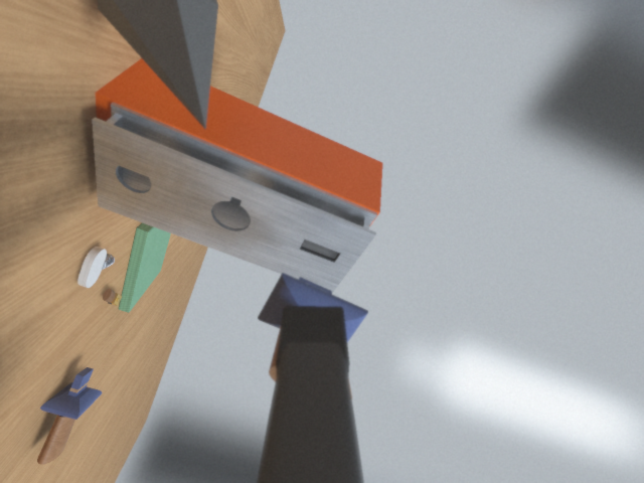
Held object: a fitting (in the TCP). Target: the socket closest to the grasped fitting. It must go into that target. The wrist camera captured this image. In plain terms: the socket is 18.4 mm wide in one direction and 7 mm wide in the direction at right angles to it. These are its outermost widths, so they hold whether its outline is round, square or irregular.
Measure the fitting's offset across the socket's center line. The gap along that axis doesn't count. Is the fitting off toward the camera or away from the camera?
toward the camera
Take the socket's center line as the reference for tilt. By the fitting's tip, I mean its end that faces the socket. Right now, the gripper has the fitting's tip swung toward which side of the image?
Left
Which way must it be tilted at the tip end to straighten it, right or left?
right
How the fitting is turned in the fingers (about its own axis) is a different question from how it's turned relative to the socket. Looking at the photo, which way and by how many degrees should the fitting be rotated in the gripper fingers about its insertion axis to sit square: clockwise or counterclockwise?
counterclockwise, 26°
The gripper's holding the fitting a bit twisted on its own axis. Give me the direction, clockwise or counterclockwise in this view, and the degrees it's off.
Clockwise, 26°
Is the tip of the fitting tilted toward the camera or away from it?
away
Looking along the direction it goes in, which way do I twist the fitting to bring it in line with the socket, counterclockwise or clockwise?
Twist it 4° counterclockwise.
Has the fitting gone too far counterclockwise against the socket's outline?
No
